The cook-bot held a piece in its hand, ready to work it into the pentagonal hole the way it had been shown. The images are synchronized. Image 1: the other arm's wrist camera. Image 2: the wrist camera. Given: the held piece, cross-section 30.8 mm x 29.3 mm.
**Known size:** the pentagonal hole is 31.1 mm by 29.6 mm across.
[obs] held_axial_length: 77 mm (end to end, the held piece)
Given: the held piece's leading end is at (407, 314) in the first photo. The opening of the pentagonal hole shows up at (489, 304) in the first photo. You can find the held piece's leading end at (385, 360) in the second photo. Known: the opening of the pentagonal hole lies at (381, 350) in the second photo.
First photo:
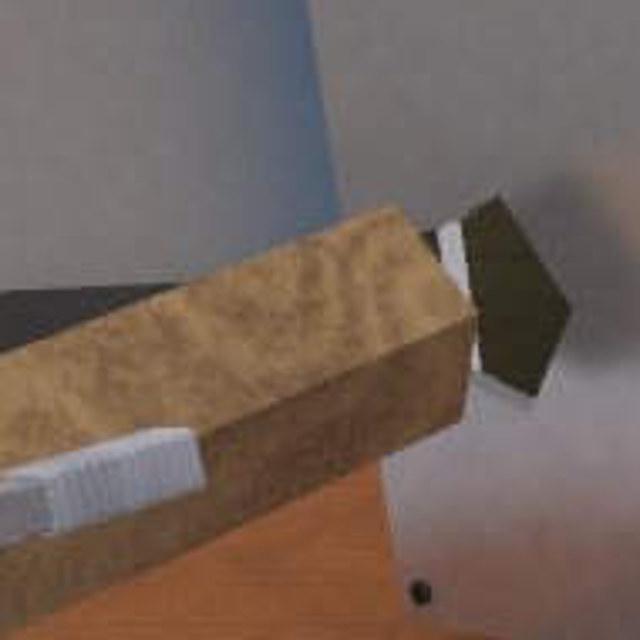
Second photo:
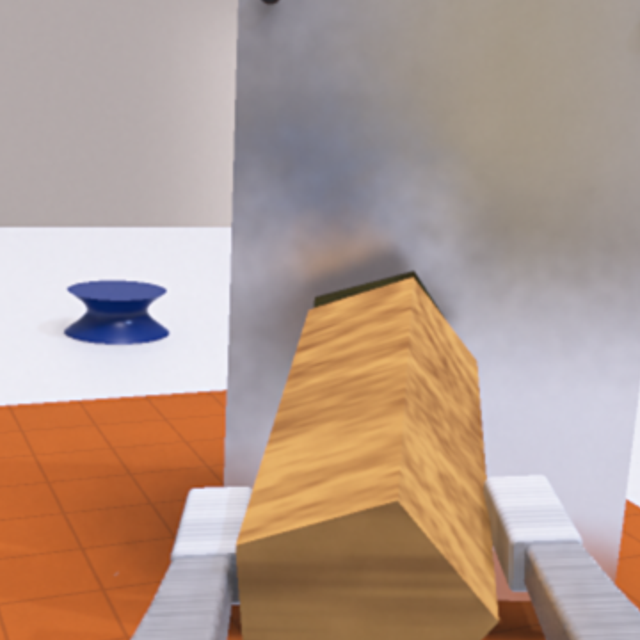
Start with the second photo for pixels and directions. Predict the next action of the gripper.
Swing the piece's back end 6° to the right and 7° toward the top of the picture, pivoting on its tip. Twist it 5° clockwise, as seen from its back end. Shift the piece 1.8 mm toward the bottom of the picture. Then guide it straight in.
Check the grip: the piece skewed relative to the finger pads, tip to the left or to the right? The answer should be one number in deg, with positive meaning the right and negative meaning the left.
6
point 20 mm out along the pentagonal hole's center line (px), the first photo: (381, 335)
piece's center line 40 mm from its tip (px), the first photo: (155, 422)
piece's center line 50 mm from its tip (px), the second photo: (368, 501)
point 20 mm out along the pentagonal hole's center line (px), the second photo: (389, 379)
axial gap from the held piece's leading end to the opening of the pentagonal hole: 14.5 mm
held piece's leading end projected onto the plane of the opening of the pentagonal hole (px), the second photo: (380, 340)
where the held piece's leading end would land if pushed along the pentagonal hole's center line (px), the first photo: (485, 292)
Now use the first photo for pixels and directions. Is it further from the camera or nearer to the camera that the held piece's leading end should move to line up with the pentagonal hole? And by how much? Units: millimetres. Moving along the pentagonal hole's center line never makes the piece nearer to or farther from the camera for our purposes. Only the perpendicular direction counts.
nearer, 0.1 mm
